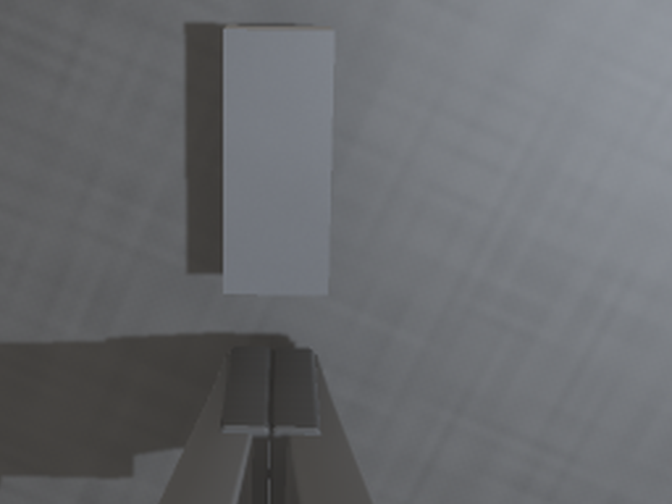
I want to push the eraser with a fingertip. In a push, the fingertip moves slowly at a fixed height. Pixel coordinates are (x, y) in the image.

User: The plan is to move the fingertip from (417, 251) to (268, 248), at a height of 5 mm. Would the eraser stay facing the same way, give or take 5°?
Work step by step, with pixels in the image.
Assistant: In the image, it goes mostly left.
The center of mass is at (277, 159).
The push's line passes below the center of mass.
Pushing left, below the center of mass, turns it clockwise.
Answer: No
